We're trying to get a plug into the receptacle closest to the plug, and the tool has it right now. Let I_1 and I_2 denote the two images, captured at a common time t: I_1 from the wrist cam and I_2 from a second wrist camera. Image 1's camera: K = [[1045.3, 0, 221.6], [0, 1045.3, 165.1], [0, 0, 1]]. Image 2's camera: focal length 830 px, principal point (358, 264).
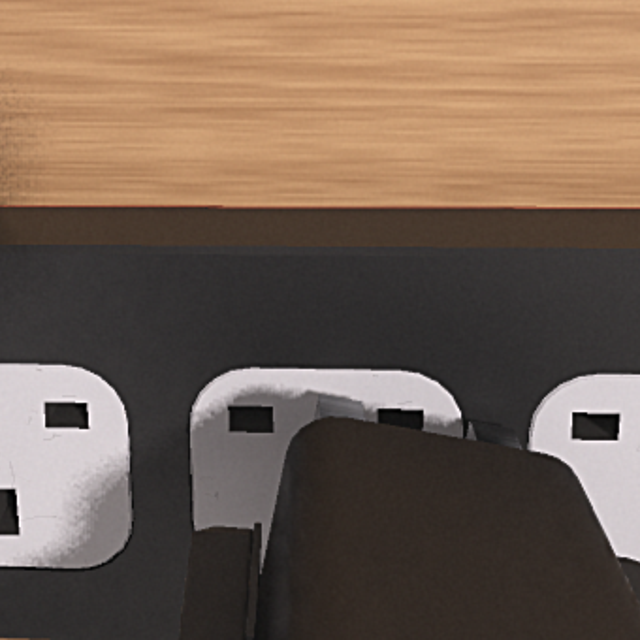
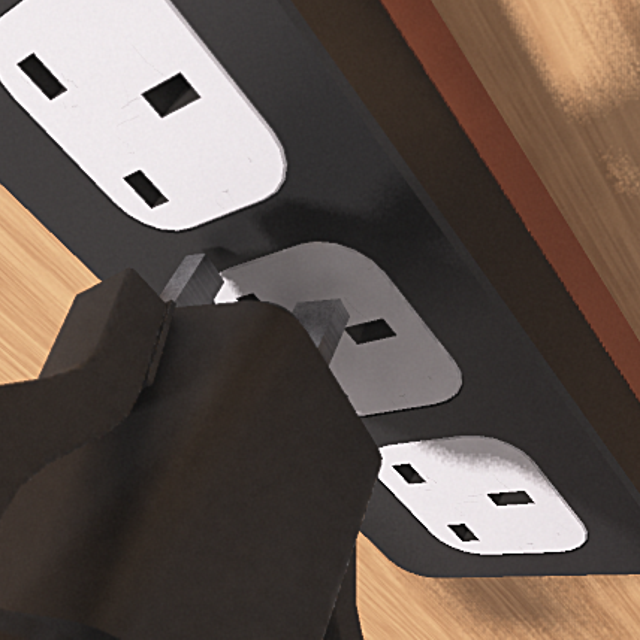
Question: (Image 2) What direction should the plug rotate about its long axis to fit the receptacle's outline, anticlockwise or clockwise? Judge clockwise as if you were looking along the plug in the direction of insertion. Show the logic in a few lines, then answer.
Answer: Across its tip, its midline runs from (229, 315) to (346, 305)
Matched to the receptacle, that would run from (236, 324) to (339, 295)
So it's rolled about 11° clockwise
=> anticlockwise

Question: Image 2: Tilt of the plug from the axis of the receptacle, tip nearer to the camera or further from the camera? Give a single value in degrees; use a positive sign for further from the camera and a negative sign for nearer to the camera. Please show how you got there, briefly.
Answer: Tip at (285, 310)
50 mm back along its center line: (139, 598)
If it were straight, that would be at (145, 603)
The difference has a component of 2.3 px nearer to the camera
At about 2.55 px/mm, that's 2.3 / 2.55 = 0.9 mm
Its back end leans asin(0.9 / 50) = 1° that way, so its tip points further from the camera
=> 1

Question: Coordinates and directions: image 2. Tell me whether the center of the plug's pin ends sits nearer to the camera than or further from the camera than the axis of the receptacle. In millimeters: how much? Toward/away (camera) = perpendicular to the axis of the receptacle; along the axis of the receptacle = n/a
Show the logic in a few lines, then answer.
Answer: Image 2: tip at (285, 310), receptacle at (335, 339)
Image 1: tip at (399, 478), receptacle at (324, 477)
Let g be the gap along the axis, d the offset away from image 2's camera, and s the offset to the right in image 2
s ≈ -9.6 mm
In image 2 it looks -1.4 mm out along the axis: 0.81 g + 0.59 d + 0.02 s = -1.4
In image 1 it looks 0.0 mm out along the axis: 0.53 g - 0.68 d + 0.51 s = 0.0
Solving: g = 2.4 mm, d = -5.3 mm
=> nearer, 5.3 mm
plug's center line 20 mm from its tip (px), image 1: (415, 564)
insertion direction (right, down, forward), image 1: [0.09, -0.26, 0.96]
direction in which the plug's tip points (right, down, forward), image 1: [0.06, -0.26, 0.96]
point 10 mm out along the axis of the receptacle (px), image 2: (316, 385)
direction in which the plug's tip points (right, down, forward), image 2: [0.30, -0.67, 0.68]
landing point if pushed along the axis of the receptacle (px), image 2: (290, 299)
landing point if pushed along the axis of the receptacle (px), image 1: (397, 469)

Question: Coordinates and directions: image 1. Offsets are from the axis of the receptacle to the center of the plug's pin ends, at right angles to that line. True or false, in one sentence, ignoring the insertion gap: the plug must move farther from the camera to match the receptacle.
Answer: True, it must move farther from the camera.

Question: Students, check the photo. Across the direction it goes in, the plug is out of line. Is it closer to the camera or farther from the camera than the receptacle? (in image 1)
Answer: Closer
